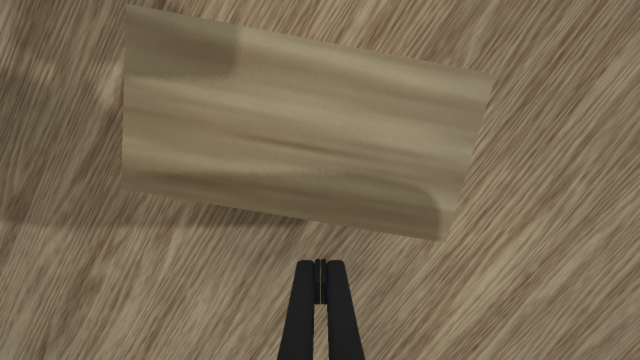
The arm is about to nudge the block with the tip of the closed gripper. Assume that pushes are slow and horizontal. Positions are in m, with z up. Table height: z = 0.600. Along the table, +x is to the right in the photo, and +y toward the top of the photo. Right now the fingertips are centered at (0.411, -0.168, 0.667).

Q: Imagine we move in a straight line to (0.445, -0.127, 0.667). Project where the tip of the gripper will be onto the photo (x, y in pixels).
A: (417, 162)

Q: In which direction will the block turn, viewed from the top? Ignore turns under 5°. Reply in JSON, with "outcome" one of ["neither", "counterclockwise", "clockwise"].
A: {"outcome": "counterclockwise"}
